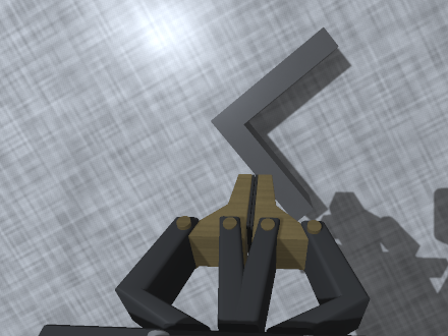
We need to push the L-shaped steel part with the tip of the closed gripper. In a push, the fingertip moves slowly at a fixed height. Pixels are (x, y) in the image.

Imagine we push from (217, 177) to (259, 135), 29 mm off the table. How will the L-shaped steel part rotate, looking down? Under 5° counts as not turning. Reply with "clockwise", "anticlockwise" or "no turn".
no turn
